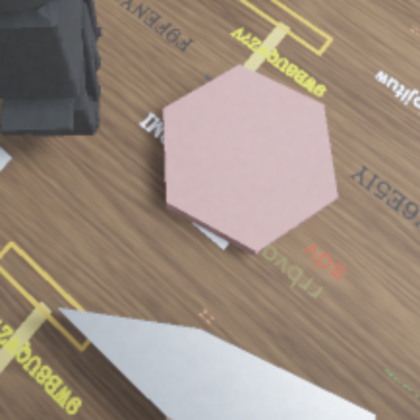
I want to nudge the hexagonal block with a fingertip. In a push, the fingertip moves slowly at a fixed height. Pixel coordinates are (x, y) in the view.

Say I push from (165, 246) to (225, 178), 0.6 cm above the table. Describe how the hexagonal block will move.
It slides along with almost no turn.
